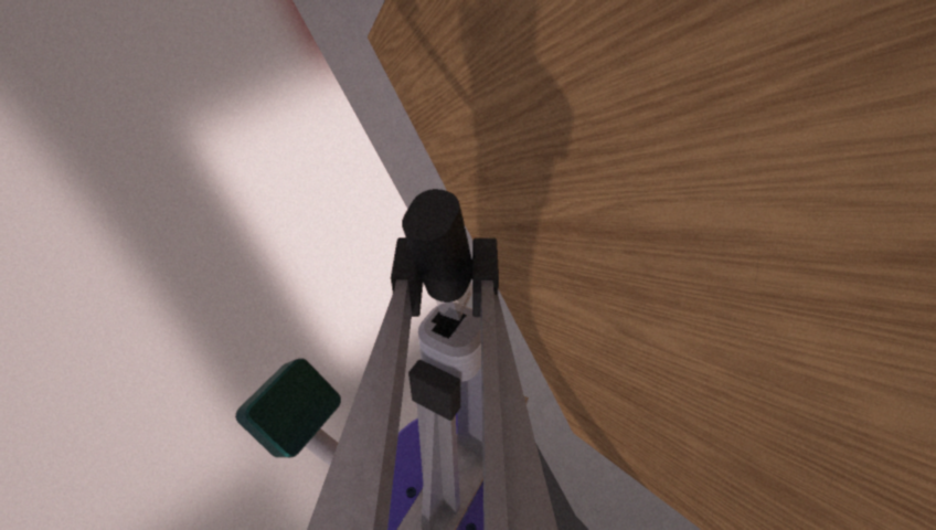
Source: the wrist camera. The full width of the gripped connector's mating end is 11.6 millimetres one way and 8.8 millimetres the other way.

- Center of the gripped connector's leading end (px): (457, 302)
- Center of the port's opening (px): (449, 322)
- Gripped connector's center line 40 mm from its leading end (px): (435, 229)
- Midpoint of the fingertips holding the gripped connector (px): (447, 258)
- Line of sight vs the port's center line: 40°
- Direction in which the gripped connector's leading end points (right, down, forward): [0.13, 0.54, 0.83]
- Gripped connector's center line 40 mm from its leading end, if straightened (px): (455, 202)
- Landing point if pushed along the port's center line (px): (457, 316)

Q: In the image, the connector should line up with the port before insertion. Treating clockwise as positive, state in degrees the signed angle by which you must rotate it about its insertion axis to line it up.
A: +6°

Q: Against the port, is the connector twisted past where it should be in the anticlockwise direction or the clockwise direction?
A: anticlockwise

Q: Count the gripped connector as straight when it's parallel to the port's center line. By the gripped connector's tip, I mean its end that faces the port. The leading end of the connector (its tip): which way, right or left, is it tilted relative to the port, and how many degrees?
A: Right, 8°

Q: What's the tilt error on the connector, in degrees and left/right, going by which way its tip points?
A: 8° right

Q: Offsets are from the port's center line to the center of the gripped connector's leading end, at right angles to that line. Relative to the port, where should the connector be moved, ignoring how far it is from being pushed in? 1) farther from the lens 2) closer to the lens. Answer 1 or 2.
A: 2

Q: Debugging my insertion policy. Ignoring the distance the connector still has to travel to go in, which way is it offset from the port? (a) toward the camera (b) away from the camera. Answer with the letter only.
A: b

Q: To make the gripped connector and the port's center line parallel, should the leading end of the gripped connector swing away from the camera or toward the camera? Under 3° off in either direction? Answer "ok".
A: Toward

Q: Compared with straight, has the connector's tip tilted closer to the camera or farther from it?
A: Farther from the camera.
